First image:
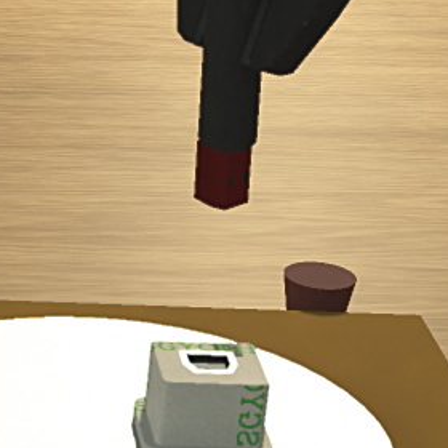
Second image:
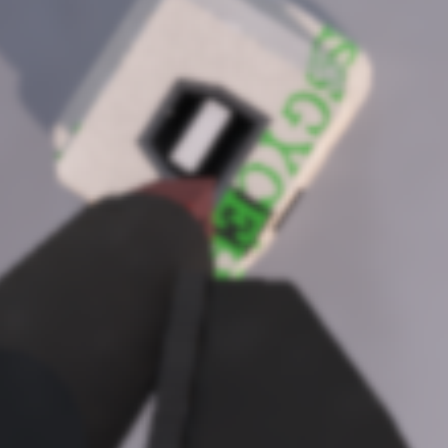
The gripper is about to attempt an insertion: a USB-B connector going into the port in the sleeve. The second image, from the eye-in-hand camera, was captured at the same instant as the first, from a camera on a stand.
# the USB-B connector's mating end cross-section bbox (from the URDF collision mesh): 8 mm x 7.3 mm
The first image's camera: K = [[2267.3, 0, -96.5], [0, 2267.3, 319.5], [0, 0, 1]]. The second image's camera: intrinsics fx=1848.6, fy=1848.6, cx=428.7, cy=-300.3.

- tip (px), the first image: (223, 200)
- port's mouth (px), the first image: (209, 362)
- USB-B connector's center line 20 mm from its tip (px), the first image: (229, 99)
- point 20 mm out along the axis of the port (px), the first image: (220, 264)
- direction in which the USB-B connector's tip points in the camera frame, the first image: [0.01, 0.88, 0.48]
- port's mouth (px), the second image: (199, 137)
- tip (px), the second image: (164, 234)
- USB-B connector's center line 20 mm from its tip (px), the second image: (113, 294)
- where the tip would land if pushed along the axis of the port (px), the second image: (206, 132)
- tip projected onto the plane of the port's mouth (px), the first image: (205, 361)
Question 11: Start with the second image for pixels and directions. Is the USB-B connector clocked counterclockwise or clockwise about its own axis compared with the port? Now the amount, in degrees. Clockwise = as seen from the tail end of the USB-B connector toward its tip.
33° counterclockwise
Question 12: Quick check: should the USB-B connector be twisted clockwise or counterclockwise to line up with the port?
clockwise
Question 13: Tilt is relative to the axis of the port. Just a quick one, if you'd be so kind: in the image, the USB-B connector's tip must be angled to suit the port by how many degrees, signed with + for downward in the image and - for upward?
-6°
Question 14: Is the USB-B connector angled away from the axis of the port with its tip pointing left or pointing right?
right
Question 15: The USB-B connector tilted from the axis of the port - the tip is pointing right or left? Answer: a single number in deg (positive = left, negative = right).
-2
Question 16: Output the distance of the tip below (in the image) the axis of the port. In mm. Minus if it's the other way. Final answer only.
0
